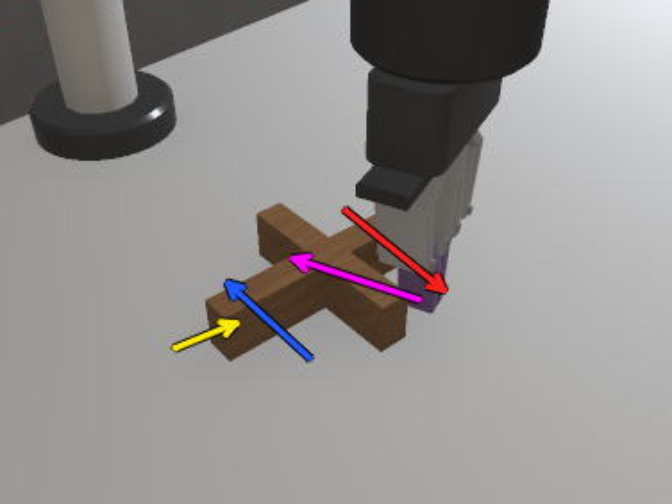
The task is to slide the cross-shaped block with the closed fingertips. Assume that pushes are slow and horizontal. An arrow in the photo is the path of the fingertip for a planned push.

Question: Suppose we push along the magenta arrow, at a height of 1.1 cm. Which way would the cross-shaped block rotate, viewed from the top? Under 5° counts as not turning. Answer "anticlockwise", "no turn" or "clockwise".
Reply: anticlockwise
